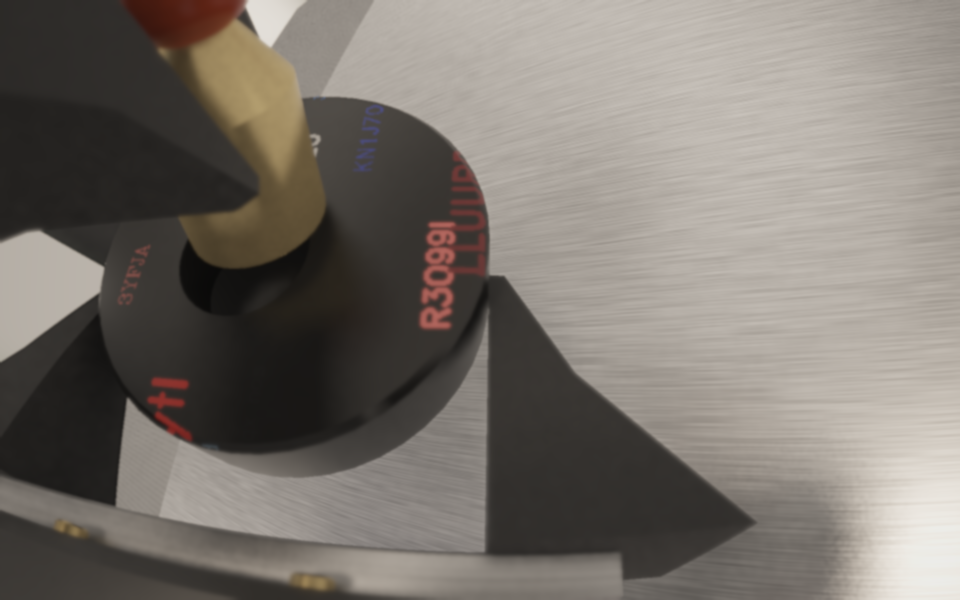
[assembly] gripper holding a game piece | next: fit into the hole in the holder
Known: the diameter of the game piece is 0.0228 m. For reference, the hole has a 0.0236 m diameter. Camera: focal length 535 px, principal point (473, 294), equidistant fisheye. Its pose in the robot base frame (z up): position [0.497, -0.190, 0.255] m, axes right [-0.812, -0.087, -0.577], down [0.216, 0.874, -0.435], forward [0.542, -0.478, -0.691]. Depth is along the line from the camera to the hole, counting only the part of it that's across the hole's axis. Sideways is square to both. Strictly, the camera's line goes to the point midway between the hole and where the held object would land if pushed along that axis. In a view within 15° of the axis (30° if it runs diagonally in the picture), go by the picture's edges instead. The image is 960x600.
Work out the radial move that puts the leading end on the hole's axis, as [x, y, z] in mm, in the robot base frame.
[2.3, 4.4, 1.6]

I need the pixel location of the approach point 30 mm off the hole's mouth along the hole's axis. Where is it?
(158, 116)

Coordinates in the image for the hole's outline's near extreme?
(271, 301)

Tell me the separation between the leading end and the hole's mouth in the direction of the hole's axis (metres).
0.0032

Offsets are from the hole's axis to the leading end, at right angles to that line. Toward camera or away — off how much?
1.3 mm away from the camera.

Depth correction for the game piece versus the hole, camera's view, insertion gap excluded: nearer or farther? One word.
nearer

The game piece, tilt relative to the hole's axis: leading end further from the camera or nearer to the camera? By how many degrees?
8 degrees nearer

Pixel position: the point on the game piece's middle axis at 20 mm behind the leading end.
(219, 110)

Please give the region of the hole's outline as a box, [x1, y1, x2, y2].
[179, 193, 309, 315]

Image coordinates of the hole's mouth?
(241, 250)

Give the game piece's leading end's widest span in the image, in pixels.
134

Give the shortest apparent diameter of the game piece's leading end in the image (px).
82

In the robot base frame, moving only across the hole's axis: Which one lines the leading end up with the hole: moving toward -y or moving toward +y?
+y

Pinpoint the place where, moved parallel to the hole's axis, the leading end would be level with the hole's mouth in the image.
(264, 228)

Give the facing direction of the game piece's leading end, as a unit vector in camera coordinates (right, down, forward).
[0.01, 0.64, 0.77]

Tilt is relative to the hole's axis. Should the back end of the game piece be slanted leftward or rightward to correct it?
It should be slanted leftward.

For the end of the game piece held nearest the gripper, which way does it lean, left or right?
right

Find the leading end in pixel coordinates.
(257, 217)

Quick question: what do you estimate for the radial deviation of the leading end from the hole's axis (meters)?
0.0052
